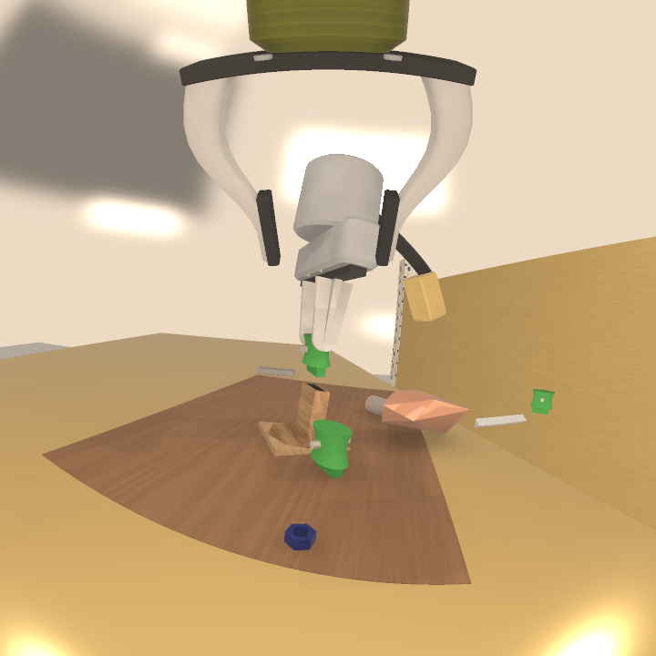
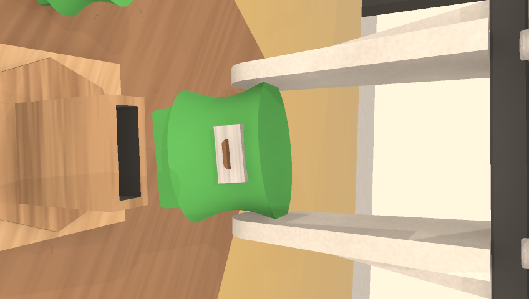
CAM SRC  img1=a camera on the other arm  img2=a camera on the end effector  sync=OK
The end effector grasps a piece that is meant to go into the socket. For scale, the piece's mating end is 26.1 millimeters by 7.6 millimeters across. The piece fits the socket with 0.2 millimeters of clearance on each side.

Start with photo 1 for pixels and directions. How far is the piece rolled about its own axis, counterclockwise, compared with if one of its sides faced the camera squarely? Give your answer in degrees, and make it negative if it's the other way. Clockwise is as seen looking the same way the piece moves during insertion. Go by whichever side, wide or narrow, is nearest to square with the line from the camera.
21

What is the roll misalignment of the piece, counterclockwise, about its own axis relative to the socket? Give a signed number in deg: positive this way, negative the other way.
0

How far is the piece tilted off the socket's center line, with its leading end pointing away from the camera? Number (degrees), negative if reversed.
6

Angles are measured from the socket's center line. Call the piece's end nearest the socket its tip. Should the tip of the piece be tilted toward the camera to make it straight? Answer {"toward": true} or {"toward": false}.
{"toward": true}

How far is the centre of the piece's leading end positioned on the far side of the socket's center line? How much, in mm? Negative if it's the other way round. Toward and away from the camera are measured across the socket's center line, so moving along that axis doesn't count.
1.1

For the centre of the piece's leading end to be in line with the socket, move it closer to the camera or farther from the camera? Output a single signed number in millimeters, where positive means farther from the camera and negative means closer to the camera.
-1.1

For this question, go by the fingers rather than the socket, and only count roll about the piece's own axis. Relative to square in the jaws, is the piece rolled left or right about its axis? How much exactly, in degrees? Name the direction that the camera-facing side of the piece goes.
2° right
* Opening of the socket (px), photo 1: (315, 387)
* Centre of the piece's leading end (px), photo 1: (315, 373)
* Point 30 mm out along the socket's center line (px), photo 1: (321, 353)
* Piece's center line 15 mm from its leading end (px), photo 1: (316, 356)
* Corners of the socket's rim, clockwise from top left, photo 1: (306, 383), (314, 384), (325, 391), (316, 390)
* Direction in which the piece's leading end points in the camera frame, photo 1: [-0.07, 0.99, 0.10]
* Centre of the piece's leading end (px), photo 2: (164, 158)
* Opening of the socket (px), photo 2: (128, 152)
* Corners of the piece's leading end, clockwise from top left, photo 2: (151, 112), (167, 114), (175, 201), (160, 206)
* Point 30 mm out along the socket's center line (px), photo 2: (215, 152)
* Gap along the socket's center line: 11.6 mm
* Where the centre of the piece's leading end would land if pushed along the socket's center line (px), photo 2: (133, 158)
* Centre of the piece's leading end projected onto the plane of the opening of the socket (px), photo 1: (313, 386)
